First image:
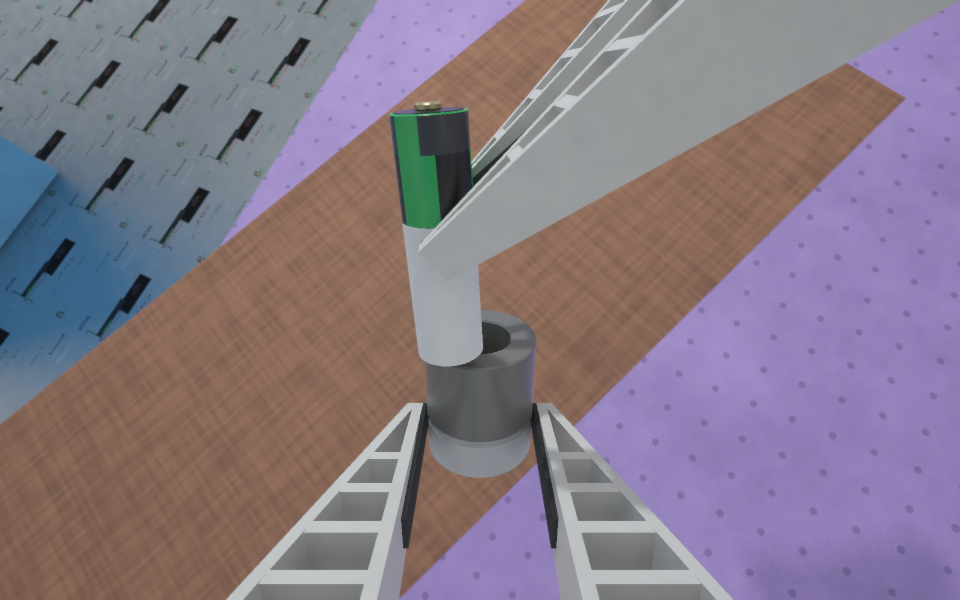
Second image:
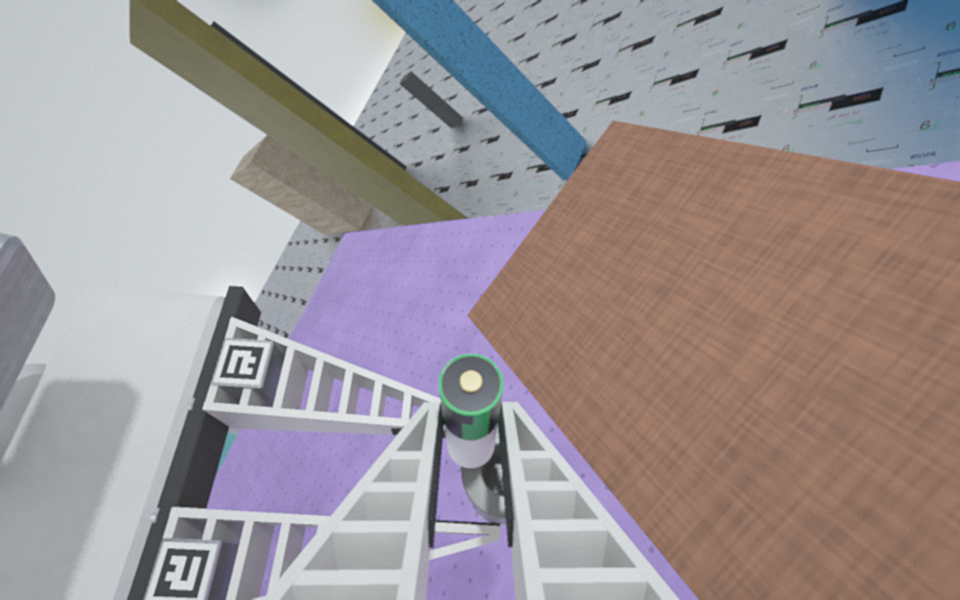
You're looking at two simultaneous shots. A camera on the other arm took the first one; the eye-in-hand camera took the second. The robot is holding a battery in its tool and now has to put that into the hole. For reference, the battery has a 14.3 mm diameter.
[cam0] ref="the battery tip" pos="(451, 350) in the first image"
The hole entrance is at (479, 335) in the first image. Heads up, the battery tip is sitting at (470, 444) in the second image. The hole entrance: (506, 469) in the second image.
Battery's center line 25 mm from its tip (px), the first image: (441, 242)
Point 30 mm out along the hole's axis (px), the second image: (508, 448)
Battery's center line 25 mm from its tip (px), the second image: (470, 418)
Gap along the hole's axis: 2.9 mm
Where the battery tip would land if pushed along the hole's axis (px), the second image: (471, 446)
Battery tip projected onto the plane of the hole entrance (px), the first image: (451, 361)
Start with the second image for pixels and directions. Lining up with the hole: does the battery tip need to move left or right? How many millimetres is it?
10.6 mm right
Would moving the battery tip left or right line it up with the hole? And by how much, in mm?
10.6 mm right
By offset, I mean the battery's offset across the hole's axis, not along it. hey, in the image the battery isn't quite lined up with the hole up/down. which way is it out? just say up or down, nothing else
up
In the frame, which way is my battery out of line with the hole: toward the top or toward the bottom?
top
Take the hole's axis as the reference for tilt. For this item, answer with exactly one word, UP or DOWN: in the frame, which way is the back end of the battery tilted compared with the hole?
UP
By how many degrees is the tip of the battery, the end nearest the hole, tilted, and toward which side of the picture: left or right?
3° to the left
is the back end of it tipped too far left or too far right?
right
